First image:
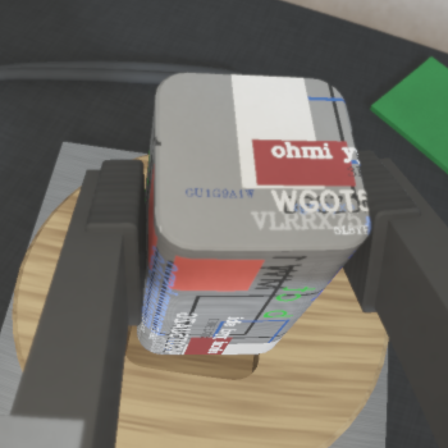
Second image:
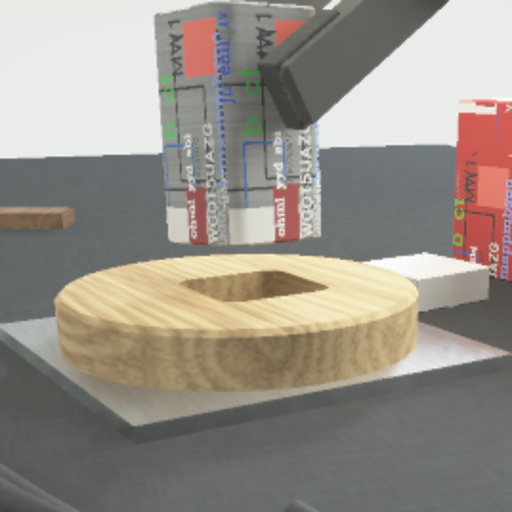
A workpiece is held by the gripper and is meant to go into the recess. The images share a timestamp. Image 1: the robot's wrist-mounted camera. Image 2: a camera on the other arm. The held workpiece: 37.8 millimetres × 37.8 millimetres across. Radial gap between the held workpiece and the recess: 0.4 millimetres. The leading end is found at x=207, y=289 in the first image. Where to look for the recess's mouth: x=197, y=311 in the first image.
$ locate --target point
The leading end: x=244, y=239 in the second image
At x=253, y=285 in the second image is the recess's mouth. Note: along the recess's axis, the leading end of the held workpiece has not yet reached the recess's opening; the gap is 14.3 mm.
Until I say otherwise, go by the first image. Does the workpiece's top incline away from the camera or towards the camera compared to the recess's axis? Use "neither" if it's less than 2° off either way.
neither

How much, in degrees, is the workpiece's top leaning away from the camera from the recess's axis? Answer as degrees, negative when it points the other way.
-1

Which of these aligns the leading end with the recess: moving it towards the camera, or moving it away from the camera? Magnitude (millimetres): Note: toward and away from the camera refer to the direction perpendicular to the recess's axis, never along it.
Towards, 1.6 mm

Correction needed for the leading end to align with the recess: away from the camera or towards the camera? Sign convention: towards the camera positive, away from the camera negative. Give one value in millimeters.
1.6

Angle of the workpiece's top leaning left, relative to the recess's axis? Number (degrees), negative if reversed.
-5

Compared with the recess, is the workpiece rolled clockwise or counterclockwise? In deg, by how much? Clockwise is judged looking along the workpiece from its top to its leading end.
Counterclockwise, 10°

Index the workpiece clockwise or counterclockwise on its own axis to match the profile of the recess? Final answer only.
Clockwise

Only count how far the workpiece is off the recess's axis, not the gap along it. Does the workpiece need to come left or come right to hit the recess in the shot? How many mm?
Left, 1.7 mm
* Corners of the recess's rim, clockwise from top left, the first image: x=143, y=245, x=268, y=262, x=256, y=382, x=118, y=362
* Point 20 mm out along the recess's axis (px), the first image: x=201, y=284
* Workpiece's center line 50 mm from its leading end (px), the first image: x=243, y=199
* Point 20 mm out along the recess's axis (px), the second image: x=251, y=221
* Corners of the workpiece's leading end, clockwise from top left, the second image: x=164, y=241, x=255, y=233, x=326, y=237, x=232, y=247
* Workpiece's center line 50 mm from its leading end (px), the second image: x=236, y=70
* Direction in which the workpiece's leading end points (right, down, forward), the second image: [0.03, 0.96, 0.28]
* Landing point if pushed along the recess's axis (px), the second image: x=246, y=284
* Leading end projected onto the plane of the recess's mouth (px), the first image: x=204, y=307

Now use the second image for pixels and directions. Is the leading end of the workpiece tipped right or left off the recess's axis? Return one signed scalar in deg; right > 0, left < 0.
1

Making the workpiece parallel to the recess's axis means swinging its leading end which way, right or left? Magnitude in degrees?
Left, 1°
